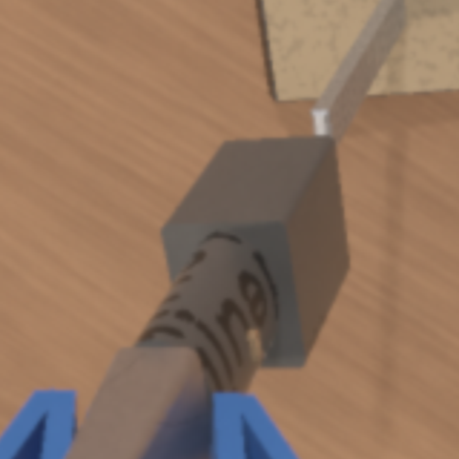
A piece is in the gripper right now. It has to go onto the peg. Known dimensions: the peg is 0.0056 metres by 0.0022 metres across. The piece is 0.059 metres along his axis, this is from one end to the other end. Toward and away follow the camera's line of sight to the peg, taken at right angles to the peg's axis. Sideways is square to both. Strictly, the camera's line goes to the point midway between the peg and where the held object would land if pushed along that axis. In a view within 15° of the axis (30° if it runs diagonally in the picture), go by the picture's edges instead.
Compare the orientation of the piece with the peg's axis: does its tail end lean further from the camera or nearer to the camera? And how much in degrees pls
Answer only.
0°

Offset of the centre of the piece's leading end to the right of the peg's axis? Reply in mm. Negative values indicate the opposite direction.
0.8

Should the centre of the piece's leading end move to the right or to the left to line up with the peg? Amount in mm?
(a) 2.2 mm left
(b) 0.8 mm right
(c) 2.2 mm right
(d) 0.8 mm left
d

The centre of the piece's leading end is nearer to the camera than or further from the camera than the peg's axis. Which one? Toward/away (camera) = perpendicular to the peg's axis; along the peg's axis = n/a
nearer

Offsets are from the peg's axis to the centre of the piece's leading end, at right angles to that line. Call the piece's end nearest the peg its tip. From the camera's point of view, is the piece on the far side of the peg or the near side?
The near side

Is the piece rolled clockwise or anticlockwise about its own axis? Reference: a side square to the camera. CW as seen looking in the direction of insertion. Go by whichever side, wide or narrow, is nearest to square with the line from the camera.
anticlockwise

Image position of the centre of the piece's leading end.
(286, 206)

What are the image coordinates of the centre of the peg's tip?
(321, 133)

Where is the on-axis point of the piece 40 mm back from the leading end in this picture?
(171, 405)

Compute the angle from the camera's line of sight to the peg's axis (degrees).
26°

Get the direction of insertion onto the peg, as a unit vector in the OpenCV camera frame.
[0.32, -0.59, 0.75]

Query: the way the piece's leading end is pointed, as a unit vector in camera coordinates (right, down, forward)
[0.32, -0.59, 0.75]

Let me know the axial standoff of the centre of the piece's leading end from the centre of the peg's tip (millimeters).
27.0 mm

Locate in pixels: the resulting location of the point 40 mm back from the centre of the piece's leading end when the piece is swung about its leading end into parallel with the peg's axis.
(171, 405)

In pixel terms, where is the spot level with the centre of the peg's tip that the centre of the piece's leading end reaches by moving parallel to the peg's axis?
(342, 110)

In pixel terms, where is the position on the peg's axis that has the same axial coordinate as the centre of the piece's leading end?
(264, 231)

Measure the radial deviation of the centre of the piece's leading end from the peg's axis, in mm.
4.1 mm
